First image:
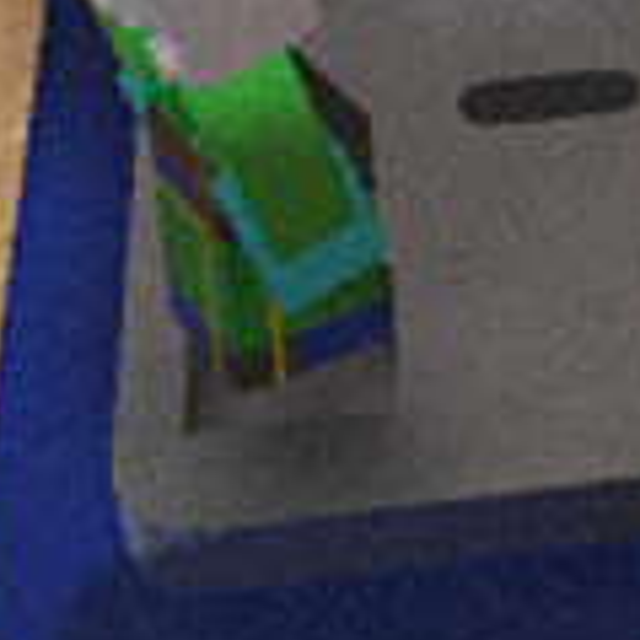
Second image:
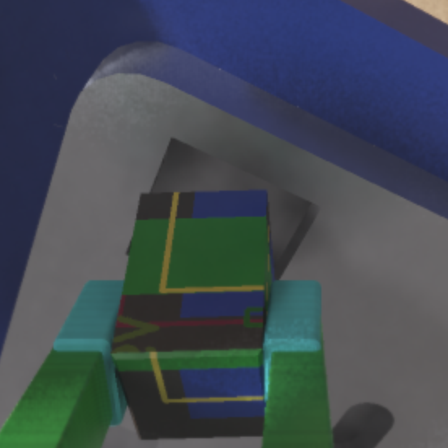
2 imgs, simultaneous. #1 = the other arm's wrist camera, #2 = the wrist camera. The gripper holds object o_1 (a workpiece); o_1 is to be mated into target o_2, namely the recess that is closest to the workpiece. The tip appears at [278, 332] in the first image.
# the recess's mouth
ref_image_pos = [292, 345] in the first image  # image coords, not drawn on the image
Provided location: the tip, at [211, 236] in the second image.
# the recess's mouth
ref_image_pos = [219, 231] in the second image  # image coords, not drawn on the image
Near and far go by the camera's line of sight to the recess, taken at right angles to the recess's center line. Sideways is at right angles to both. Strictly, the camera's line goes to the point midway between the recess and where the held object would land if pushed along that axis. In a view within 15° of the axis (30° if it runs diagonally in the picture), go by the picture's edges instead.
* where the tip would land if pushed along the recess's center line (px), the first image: [282, 352]
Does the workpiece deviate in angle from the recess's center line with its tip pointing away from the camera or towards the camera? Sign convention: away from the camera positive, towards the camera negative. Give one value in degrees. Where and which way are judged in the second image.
-3.4
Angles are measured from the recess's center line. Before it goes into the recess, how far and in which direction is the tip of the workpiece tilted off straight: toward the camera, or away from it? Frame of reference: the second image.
3.4° toward the camera
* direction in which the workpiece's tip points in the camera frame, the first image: [-0.03, 0.88, 0.48]
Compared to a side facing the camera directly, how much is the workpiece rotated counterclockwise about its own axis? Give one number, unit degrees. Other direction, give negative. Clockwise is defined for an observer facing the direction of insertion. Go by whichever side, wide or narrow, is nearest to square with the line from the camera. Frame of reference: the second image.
10.9
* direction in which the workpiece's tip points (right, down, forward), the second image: [-0.03, -0.76, 0.65]
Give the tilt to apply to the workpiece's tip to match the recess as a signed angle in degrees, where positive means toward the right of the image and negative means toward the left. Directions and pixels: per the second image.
+8.9°
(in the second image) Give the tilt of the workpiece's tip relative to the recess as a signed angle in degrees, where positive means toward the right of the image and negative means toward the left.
-8.9°
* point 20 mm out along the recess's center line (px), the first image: [271, 227]
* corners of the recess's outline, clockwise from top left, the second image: [171, 136], [321, 207], [260, 312], [125, 254]
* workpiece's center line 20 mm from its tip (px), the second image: [202, 328]
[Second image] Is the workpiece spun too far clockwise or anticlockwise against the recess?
anticlockwise
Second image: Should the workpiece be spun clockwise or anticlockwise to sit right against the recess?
clockwise
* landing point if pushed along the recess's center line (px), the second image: [216, 223]
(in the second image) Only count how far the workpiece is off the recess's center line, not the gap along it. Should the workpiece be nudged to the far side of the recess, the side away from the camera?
Yes
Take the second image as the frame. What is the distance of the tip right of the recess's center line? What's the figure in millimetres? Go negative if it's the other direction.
-1.0
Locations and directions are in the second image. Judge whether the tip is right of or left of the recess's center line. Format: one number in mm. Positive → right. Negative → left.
-1.0
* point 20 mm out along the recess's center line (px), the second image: [193, 309]
